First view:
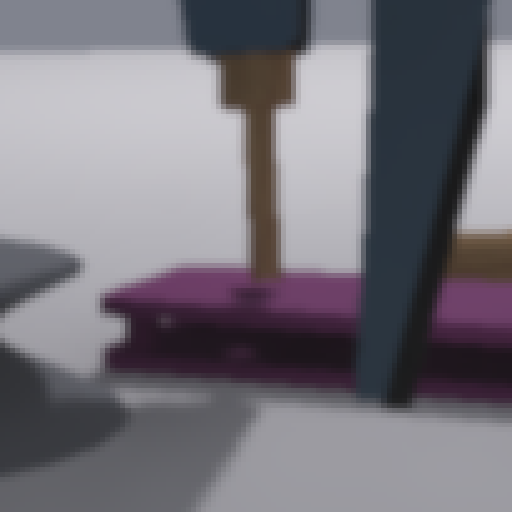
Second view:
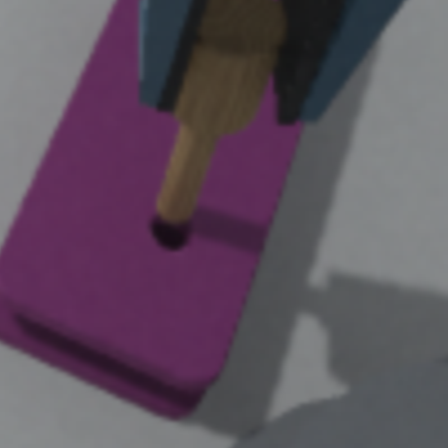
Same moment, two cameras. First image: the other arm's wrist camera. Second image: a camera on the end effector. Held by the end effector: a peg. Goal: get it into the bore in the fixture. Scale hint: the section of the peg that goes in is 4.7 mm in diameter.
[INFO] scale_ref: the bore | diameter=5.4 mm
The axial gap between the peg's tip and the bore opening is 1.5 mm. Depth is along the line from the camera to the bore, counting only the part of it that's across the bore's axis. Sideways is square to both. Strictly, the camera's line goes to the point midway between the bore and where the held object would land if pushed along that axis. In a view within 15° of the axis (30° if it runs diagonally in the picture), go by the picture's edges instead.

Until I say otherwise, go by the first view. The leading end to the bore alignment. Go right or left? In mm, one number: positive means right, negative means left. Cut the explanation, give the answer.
-2.7

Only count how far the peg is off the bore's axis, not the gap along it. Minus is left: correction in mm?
-2.7 mm

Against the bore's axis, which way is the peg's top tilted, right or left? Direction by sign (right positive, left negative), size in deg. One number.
-2

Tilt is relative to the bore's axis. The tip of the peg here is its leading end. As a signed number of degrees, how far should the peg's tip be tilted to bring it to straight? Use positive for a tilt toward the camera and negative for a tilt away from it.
-8°
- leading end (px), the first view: (266, 281)
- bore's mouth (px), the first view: (247, 291)
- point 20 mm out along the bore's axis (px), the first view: (245, 153)
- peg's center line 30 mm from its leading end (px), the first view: (256, 72)
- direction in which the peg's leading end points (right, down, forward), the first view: [0.05, 1.00, 0.04]
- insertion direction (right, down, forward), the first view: [0.02, 0.98, 0.19]
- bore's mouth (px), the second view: (172, 230)
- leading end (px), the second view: (175, 206)
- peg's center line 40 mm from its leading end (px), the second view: (236, 19)
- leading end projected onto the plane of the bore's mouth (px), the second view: (171, 213)
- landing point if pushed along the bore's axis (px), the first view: (266, 291)

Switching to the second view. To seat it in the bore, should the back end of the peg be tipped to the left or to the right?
right

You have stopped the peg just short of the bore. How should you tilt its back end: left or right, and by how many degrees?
Right, 6°
